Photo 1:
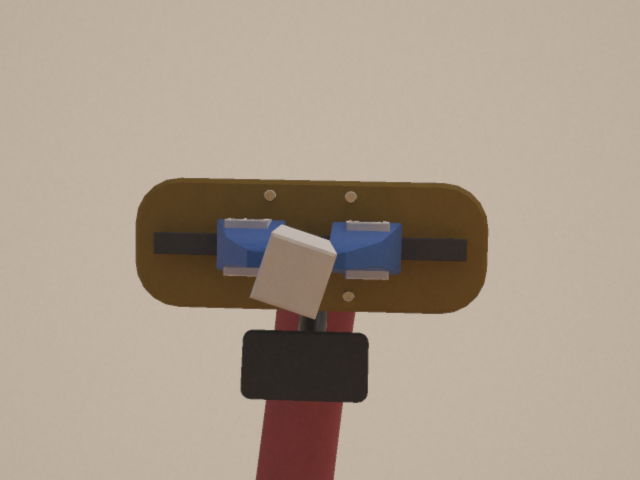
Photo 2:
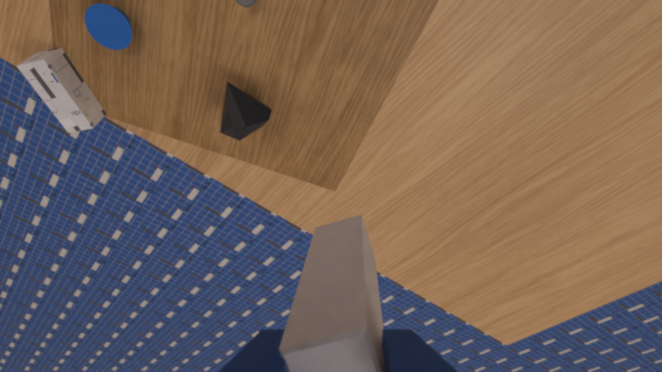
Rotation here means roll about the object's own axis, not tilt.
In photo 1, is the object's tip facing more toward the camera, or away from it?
toward

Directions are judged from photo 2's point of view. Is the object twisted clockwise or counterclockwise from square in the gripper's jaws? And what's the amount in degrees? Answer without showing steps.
counterclockwise, 18 degrees

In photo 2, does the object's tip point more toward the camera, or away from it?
away
